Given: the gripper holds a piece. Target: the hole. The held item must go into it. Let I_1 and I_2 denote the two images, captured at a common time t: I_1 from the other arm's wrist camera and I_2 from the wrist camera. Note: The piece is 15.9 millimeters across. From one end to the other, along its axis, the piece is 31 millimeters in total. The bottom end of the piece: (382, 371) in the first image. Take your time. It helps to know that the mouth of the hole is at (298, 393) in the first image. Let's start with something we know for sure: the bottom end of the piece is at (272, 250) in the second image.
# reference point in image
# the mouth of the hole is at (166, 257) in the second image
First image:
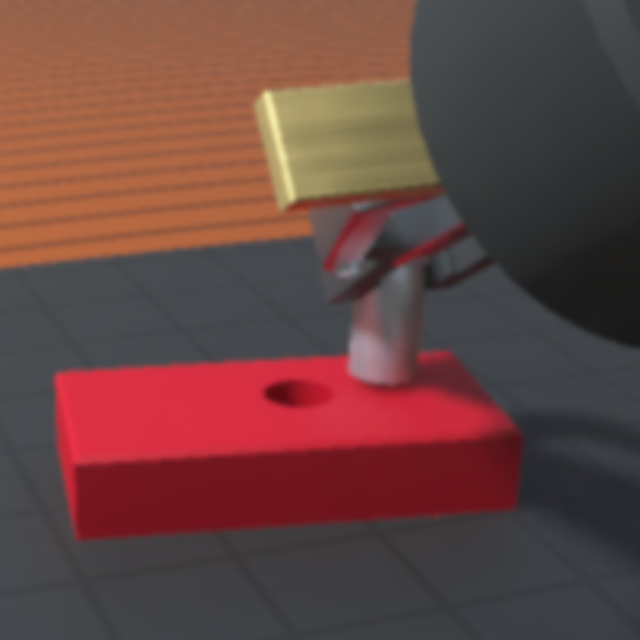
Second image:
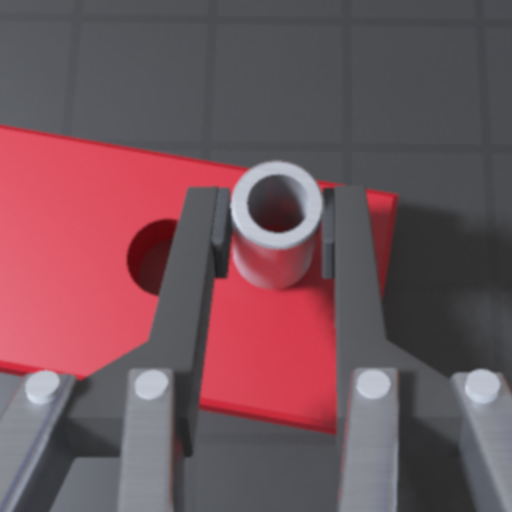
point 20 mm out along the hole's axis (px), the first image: (300, 310)
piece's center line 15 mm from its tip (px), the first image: (388, 309)
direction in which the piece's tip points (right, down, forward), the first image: [0.00, 0.91, 0.42]
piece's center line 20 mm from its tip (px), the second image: (275, 222)
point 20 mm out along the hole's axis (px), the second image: (152, 231)
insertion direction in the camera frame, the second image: [-0.02, 0.33, 0.94]
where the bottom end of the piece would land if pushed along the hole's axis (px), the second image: (273, 253)
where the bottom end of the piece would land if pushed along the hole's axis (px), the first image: (382, 380)
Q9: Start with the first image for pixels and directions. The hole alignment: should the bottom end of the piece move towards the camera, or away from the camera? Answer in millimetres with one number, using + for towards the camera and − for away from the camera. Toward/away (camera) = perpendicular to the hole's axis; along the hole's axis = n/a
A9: +10
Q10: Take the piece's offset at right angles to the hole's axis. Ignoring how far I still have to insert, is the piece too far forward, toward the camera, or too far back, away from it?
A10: It's too far back.
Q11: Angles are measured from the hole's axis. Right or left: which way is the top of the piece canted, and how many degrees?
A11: Right, 2.3 degrees
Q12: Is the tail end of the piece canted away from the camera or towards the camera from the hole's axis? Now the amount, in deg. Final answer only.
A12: 2.5° away
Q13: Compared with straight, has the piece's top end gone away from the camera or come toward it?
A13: Away
